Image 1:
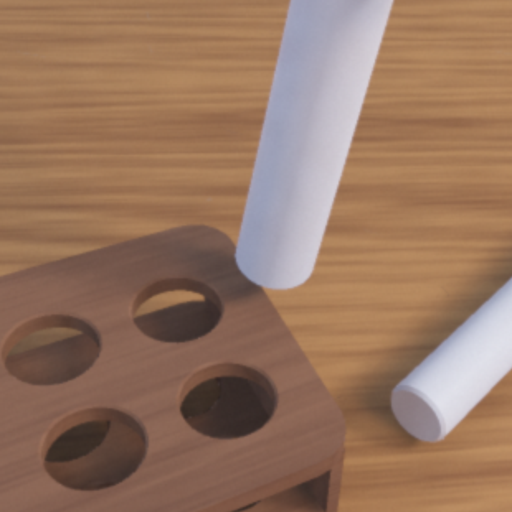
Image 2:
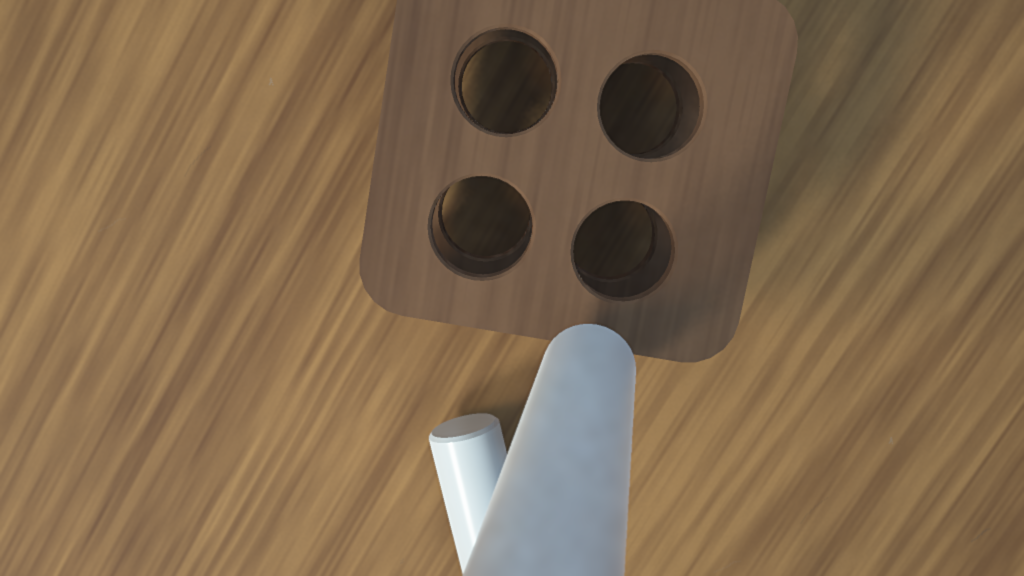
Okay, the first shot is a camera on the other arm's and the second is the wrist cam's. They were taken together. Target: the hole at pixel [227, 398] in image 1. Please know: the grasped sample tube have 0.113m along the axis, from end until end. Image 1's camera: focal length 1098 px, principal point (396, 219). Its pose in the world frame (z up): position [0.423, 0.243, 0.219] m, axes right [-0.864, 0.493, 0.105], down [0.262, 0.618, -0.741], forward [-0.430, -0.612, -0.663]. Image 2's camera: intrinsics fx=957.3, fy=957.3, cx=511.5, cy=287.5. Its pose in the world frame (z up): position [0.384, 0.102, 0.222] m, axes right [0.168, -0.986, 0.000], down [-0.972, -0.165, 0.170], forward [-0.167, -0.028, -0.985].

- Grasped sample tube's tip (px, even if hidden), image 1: (274, 261)
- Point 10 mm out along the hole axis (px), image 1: (227, 368)
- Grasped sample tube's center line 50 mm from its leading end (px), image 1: (315, 100)
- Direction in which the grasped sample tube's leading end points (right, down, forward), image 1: [-0.24, 0.67, 0.70]
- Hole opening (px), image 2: (481, 227)
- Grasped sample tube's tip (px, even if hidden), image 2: (589, 367)
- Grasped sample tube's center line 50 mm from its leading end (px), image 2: (566, 474)
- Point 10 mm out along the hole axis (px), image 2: (480, 233)
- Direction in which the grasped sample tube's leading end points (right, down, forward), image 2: [0.14, -0.23, 0.96]
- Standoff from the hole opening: 9.6 mm
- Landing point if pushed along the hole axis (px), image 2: (585, 355)
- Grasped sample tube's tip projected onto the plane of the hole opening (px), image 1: (272, 290)
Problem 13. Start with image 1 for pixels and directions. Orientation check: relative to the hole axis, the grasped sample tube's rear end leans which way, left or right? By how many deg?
Right, 8 deg
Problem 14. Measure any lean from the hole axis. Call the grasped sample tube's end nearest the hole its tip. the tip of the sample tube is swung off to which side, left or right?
left
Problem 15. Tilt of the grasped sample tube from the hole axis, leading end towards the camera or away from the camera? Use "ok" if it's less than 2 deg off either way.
Away
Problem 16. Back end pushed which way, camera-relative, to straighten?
Away from the camera.
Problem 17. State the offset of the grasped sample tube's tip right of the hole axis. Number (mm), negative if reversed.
+9.5
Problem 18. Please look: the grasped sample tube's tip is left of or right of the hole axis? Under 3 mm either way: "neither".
Right
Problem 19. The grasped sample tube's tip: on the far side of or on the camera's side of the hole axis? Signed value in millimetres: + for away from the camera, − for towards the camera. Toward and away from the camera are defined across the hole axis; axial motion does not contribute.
+32.6
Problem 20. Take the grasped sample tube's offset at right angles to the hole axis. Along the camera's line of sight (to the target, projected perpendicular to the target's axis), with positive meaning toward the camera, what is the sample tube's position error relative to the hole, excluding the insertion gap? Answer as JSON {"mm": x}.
{"mm": -32.6}
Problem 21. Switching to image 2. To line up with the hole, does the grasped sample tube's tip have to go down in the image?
No
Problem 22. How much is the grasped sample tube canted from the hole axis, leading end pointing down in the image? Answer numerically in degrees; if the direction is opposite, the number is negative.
-4
